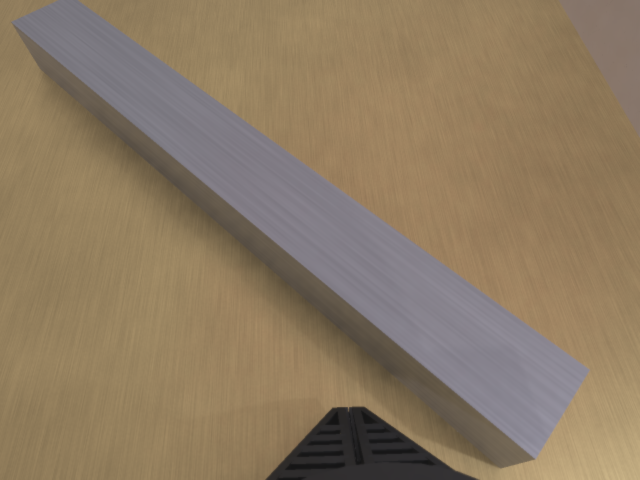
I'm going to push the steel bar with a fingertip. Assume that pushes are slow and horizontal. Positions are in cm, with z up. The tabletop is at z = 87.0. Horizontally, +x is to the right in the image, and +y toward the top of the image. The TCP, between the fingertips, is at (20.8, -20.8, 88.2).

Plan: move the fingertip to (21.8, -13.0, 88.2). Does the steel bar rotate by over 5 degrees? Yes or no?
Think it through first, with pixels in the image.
The push goes from (348, 413) to (367, 200).
In the image, it goes mostly up.
The center of mass is at (233, 174).
The push's line passes right of the center of mass.
Pushing up, right of the center of mass, turns it counterclockwise.
Answer: Yes

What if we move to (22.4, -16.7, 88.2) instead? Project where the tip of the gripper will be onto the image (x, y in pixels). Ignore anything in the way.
(388, 288)

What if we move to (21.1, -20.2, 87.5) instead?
(354, 396)
